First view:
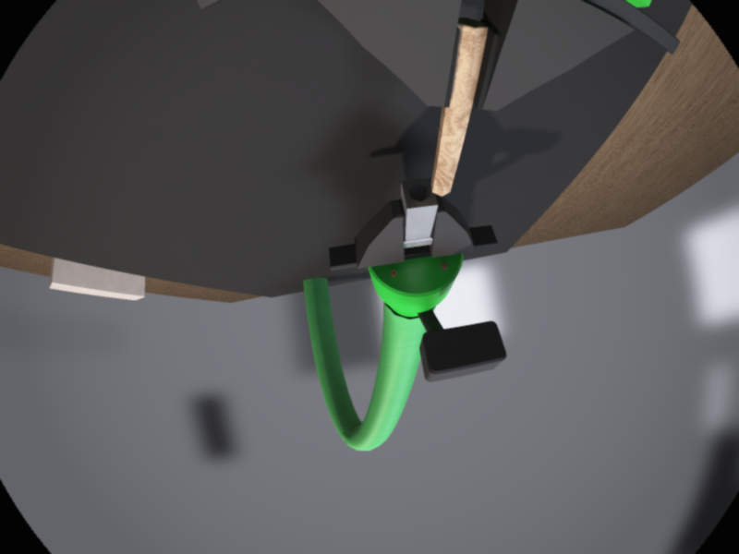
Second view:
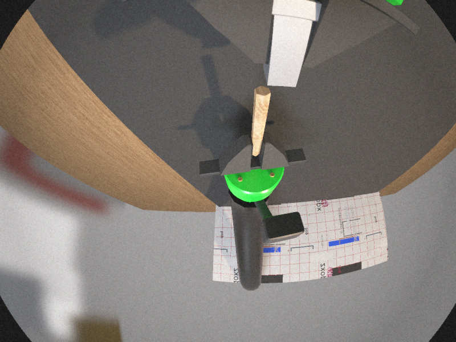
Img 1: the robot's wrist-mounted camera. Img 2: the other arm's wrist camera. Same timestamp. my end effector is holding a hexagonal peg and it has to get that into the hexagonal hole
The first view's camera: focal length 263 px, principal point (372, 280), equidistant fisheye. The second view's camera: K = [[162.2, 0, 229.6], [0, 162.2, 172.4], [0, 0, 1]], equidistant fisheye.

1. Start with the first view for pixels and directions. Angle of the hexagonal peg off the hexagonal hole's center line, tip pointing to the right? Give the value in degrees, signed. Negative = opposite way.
0
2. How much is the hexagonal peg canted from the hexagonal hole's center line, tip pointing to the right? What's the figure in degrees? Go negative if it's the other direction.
0
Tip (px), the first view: (440, 188)
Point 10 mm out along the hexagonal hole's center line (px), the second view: (276, 90)
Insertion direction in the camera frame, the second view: [-0.07, -0.35, -0.94]
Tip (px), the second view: (262, 90)
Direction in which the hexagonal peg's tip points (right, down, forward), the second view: [-0.07, -0.33, -0.94]
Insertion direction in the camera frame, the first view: [0.09, 0.26, 0.96]
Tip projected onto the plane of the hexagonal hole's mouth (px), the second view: (263, 80)
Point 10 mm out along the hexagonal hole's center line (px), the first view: (420, 180)
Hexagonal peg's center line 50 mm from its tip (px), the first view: (458, 98)
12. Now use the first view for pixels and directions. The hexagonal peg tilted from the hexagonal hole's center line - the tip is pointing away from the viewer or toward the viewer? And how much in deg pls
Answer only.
Toward, 1°
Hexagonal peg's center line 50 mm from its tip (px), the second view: (256, 137)
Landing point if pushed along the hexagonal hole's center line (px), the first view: (438, 197)
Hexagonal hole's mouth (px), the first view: (419, 192)
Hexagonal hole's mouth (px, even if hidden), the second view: (278, 76)
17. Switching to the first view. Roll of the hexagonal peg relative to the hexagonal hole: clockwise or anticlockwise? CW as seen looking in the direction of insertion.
Clockwise
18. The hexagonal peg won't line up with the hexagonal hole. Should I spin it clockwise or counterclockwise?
Spin it 7° counterclockwise.
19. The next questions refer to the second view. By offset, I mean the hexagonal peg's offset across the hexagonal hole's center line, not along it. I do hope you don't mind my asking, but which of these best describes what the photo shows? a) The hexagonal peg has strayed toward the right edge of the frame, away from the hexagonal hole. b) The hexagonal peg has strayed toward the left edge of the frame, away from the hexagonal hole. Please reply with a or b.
b
